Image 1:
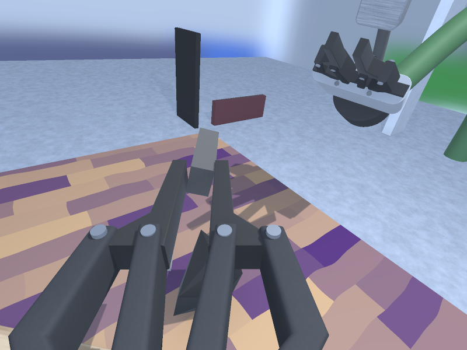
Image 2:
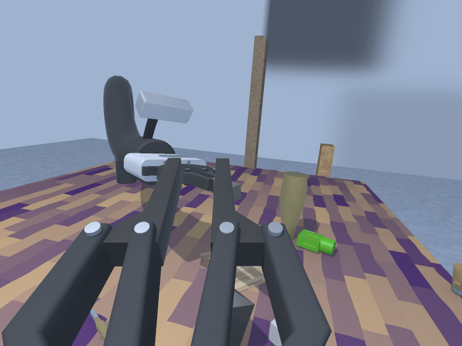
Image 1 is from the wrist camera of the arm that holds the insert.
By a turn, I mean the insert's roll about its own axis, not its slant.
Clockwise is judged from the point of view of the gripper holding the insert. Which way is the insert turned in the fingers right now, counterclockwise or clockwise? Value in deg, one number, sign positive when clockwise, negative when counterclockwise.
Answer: 14
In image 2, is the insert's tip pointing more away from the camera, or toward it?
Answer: Toward
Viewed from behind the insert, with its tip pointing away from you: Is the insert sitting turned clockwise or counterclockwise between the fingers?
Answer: Clockwise
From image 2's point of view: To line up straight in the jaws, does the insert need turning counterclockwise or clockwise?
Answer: Clockwise
